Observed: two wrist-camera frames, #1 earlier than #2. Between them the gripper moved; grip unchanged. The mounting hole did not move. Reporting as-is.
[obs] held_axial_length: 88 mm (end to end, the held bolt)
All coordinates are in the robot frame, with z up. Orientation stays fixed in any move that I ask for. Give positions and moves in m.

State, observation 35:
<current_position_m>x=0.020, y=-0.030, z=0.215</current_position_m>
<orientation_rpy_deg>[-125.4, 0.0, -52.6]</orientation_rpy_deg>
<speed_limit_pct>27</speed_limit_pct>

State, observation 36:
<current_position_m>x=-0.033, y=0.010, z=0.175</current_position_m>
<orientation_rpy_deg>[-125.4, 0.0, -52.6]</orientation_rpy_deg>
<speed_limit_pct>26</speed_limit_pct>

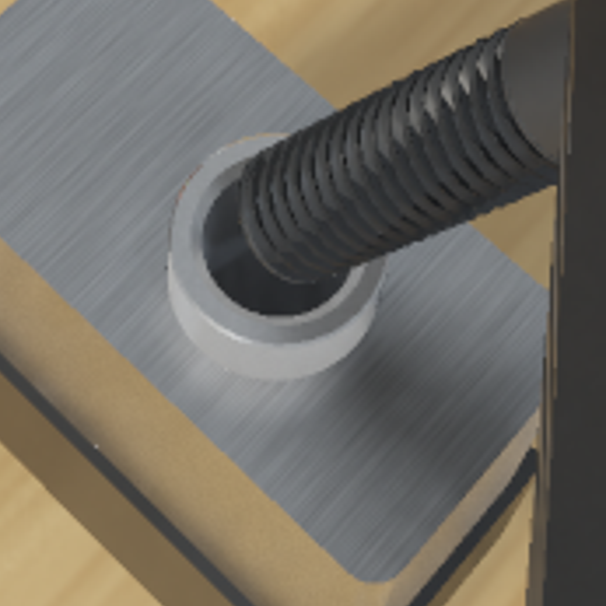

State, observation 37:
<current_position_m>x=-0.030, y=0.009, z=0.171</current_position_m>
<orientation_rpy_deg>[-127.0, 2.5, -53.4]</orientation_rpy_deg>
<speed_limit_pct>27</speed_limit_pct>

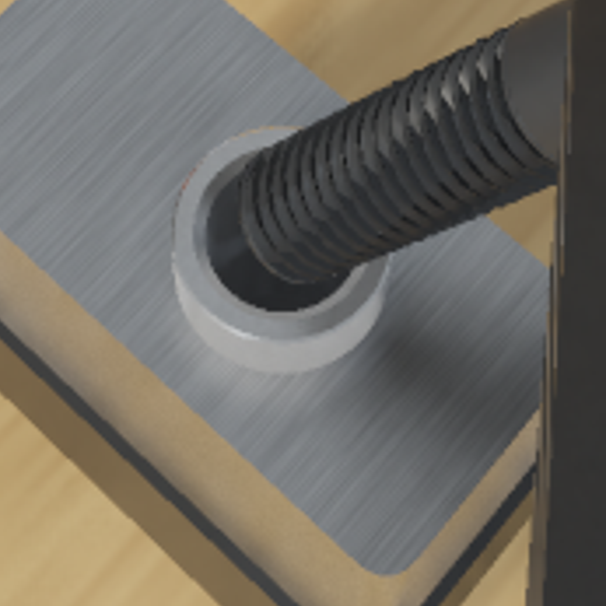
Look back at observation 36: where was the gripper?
x=-0.033, y=0.010, z=0.175
